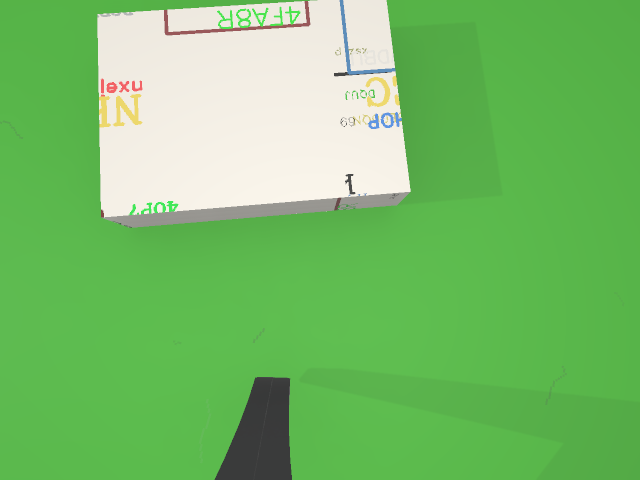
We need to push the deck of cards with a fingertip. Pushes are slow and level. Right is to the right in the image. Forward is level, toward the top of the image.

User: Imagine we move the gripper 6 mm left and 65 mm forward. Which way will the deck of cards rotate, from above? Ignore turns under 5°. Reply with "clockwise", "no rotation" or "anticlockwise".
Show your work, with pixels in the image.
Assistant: The push goes from (273, 382) to (258, 174).
In the image, it goes mostly up.
The center of mass is at (254, 114).
The push's line passes through the center of mass.
Pushing up, through the center of mass, slides it with almost no turn.
Answer: no rotation

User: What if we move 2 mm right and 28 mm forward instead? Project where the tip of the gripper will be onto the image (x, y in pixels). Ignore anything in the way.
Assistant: (282, 289)

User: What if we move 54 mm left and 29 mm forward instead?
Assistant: (100, 286)
